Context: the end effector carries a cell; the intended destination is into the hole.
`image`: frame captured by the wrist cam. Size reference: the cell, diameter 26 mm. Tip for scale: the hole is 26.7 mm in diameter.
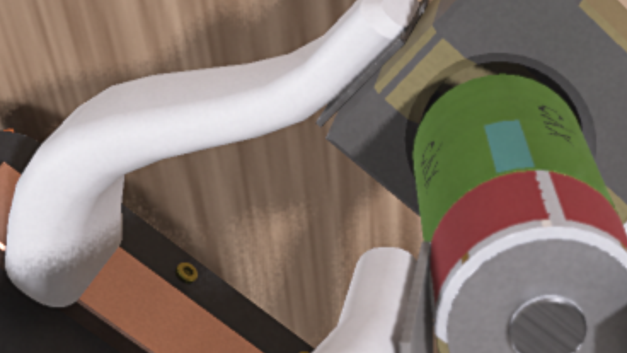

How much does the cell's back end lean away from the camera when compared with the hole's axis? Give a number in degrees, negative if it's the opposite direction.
+0.6

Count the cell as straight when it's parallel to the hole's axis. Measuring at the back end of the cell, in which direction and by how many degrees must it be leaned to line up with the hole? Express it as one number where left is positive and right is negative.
+8.9°

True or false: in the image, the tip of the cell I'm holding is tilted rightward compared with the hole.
False

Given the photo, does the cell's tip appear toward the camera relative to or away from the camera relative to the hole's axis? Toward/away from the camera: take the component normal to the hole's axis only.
Toward

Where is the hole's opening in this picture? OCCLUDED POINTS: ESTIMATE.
(501, 145)

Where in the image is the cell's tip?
(498, 154)

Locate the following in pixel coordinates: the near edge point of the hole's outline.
(509, 66)

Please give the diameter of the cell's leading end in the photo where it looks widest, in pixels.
170

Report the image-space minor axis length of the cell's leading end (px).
154

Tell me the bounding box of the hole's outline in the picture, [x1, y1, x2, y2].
[417, 65, 583, 219]

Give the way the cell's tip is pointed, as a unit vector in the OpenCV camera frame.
[-0.18, -0.48, 0.86]

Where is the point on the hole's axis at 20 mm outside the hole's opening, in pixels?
(495, 196)

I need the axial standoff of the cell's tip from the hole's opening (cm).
0.89

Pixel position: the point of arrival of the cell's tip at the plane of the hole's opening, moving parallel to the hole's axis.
(501, 132)
